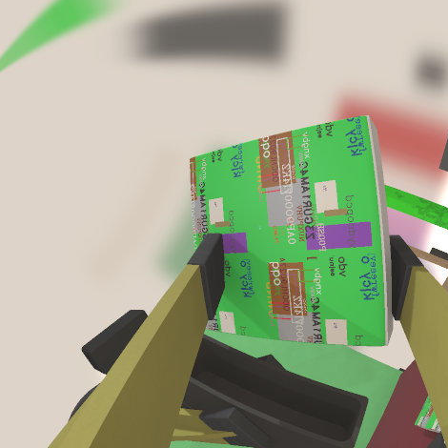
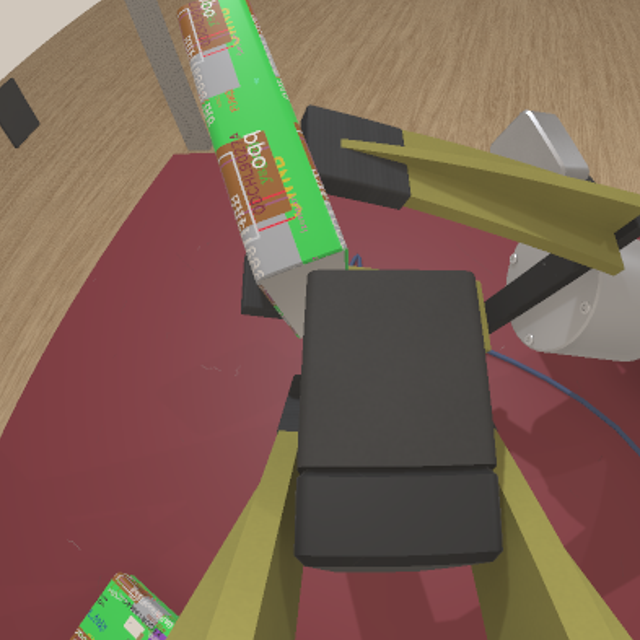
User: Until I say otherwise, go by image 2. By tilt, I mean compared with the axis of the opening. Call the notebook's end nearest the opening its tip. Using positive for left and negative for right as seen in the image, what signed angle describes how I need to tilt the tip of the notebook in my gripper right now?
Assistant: 21.0°
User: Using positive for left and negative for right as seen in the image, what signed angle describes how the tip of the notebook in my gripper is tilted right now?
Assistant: -21.0°
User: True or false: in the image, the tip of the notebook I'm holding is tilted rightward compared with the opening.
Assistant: True
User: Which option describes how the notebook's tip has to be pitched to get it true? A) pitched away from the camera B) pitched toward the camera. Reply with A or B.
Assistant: B
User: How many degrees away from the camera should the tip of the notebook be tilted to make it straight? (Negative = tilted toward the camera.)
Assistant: -19.4°
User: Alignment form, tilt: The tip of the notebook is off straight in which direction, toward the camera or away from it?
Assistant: The tip is off straight by 19.4° away from the camera.
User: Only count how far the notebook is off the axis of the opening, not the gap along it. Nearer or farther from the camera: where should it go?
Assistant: nearer
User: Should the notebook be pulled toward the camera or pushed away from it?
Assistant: pulled
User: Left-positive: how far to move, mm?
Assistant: -18.2 mm
